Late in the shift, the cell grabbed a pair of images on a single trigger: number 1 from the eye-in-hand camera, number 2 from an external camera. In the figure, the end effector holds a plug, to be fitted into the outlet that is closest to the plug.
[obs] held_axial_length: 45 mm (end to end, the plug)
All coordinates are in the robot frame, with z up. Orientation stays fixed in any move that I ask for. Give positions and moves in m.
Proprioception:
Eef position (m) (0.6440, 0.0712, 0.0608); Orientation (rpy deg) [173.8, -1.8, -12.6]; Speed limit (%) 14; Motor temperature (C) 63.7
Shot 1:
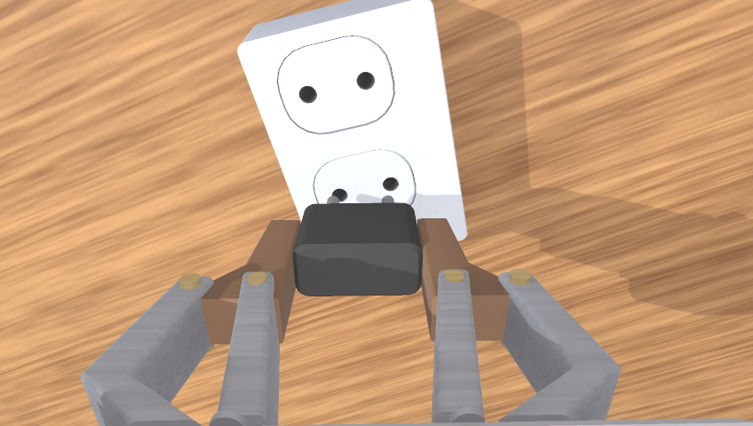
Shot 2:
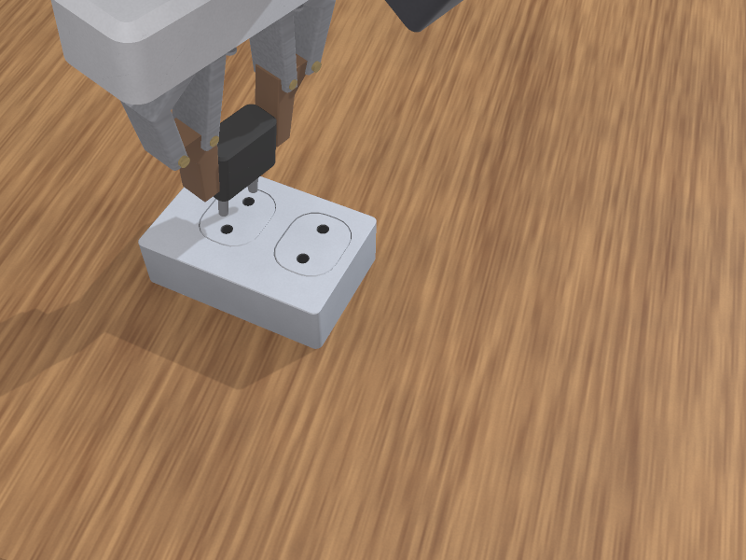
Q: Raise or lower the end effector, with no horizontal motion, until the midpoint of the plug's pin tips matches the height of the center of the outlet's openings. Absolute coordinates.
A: (0.6440, 0.0712, 0.0534)
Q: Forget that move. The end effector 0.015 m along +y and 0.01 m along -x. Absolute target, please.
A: (0.6340, 0.0862, 0.0608)
